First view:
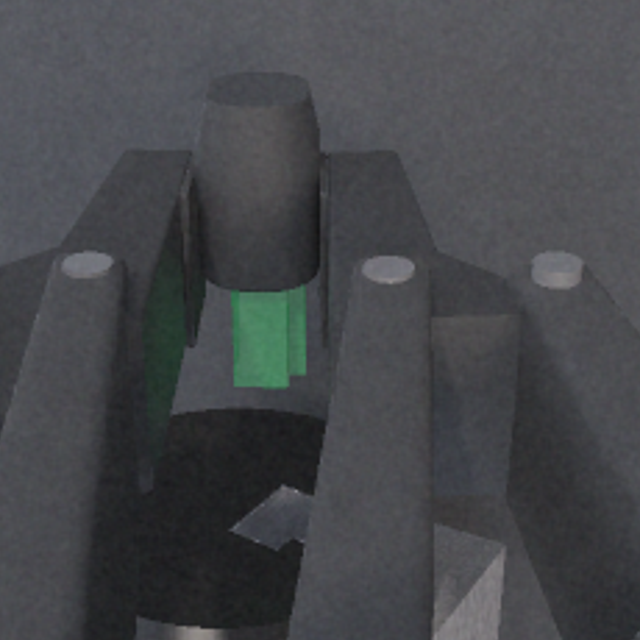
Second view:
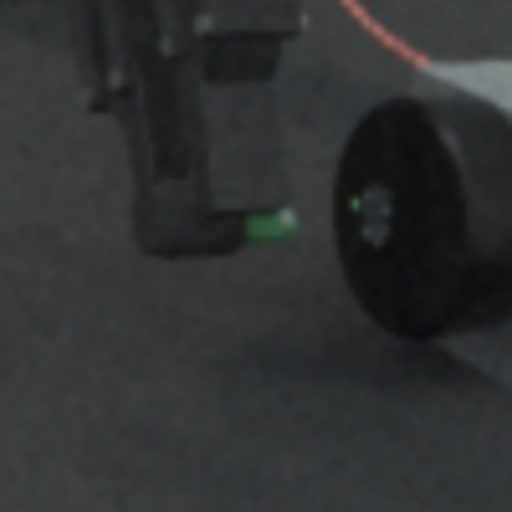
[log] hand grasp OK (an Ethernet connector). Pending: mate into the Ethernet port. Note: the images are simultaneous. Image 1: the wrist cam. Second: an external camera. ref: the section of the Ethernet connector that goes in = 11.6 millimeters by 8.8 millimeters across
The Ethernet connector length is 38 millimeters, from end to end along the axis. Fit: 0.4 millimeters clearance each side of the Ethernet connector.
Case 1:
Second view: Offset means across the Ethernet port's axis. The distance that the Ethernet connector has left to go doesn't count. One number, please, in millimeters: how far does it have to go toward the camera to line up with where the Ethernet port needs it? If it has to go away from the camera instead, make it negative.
-0.8 mm
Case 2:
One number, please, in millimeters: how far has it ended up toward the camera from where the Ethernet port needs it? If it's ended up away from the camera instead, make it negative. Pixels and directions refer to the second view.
+0.8 mm
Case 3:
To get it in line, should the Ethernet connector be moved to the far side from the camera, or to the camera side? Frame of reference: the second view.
To the far side from the camera, 0.8 mm.
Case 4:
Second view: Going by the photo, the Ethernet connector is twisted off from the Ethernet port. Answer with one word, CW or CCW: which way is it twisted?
CCW
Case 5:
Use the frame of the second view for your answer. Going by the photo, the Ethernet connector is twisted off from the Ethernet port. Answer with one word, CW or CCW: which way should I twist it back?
CW
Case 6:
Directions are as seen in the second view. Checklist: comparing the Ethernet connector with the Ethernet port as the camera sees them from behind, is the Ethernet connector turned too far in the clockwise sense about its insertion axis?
No
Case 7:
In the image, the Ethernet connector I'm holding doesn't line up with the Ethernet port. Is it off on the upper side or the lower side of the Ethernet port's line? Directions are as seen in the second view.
upper
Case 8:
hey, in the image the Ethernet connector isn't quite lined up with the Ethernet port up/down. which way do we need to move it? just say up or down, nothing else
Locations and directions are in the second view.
down
